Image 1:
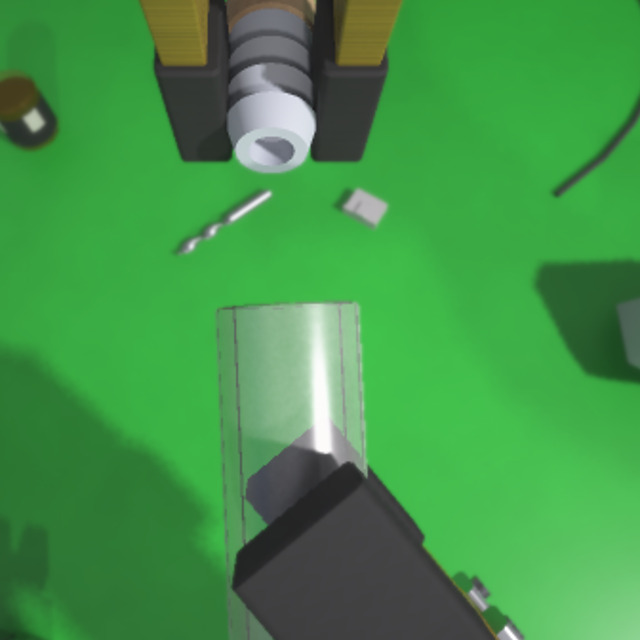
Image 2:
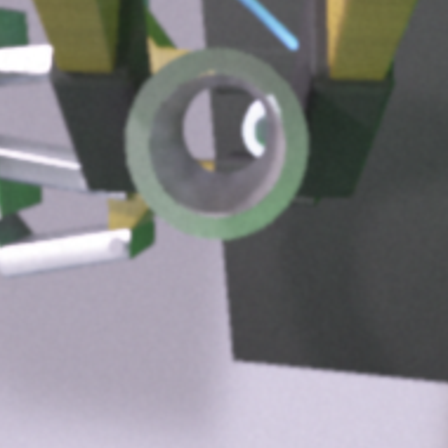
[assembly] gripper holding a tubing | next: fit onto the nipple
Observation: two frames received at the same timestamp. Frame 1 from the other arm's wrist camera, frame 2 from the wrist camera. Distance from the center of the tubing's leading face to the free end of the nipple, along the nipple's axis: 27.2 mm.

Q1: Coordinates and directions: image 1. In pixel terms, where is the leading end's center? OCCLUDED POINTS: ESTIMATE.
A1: (286, 305)
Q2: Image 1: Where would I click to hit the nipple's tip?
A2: (271, 151)
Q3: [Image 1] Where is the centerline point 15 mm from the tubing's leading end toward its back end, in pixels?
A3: (291, 408)
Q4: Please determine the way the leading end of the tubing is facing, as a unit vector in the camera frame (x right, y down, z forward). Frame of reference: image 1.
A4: [-0.05, -1.00, 0.03]
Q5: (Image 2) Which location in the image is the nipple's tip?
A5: (269, 131)
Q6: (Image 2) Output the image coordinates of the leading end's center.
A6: (225, 129)
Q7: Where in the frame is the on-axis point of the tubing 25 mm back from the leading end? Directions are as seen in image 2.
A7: (222, 136)
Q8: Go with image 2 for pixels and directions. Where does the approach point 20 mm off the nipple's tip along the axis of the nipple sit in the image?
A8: (238, 138)
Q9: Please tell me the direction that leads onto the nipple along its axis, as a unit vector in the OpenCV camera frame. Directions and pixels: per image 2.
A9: [0.35, -0.38, 0.86]
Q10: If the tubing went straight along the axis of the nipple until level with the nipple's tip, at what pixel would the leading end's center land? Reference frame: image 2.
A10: (270, 121)
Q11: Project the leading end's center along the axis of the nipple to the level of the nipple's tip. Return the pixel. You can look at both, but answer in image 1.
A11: (284, 152)
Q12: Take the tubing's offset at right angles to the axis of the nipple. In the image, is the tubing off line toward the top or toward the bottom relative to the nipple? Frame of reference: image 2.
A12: Toward the top
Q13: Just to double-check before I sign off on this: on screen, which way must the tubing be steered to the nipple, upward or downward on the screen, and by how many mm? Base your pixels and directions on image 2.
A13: Downward, 2.0 mm
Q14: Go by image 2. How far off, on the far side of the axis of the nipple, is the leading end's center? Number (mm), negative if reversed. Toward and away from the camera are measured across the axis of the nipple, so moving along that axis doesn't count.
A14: -0.6
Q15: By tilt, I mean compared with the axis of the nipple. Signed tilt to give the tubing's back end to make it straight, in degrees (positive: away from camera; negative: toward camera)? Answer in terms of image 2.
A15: +20°
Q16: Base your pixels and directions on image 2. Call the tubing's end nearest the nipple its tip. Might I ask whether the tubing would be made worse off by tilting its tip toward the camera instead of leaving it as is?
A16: No
